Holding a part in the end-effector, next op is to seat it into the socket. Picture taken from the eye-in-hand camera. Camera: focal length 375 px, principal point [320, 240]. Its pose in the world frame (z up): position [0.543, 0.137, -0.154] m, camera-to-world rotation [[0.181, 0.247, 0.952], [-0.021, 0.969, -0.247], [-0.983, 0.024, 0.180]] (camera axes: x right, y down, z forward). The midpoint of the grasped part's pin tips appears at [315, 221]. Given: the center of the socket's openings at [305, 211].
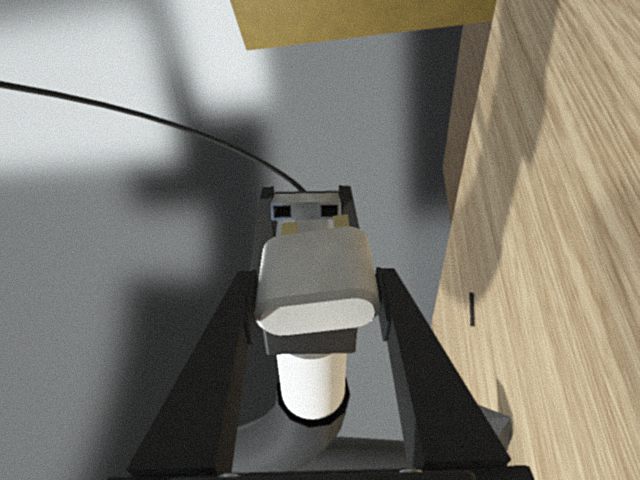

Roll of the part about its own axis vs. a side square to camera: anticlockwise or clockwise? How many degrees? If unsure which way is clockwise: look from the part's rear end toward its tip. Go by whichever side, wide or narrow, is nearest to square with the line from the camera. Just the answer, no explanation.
Anticlockwise, 9°
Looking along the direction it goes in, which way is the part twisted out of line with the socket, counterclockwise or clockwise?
It's twisted 9° counterclockwise out of line.
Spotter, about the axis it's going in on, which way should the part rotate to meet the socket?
Clockwise
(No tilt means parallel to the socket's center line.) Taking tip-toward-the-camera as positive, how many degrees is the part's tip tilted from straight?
20 degrees
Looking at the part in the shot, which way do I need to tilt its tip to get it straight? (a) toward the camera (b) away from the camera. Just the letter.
b
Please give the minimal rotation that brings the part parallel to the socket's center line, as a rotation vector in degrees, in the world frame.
[-4, 1, 19]
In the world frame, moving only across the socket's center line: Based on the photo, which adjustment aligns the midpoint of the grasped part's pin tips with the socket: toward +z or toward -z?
+z
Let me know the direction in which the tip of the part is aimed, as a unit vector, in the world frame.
[0.56, -0.81, 0.14]
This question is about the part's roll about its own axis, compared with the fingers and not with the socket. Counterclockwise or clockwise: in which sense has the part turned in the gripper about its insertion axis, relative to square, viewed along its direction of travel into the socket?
Counterclockwise
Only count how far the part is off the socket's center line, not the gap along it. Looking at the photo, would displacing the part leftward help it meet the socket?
Yes
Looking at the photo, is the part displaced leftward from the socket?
No
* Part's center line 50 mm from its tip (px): [317, 314]
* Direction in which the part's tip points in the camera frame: [-0.02, -0.65, 0.76]
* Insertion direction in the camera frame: [-0.01, -0.35, 0.94]
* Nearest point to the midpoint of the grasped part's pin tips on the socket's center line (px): [305, 221]
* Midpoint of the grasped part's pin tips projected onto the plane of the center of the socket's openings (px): [315, 211]
